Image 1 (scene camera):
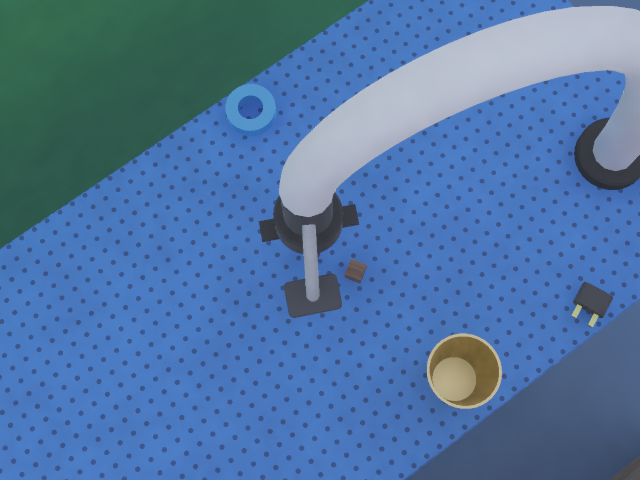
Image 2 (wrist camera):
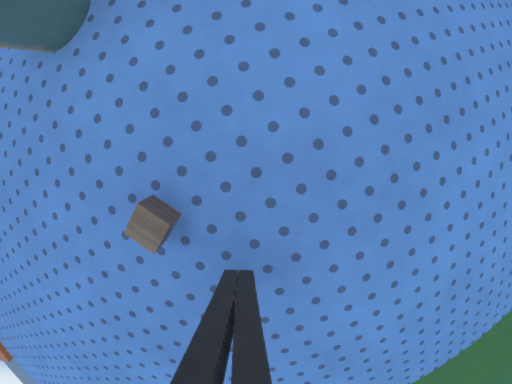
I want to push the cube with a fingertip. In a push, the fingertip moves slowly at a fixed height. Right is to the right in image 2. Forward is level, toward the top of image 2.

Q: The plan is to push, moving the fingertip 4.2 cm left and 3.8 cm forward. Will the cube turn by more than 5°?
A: Yes

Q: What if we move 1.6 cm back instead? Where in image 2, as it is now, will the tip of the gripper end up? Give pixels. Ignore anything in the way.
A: (239, 305)

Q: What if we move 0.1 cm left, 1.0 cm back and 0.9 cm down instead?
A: (239, 289)
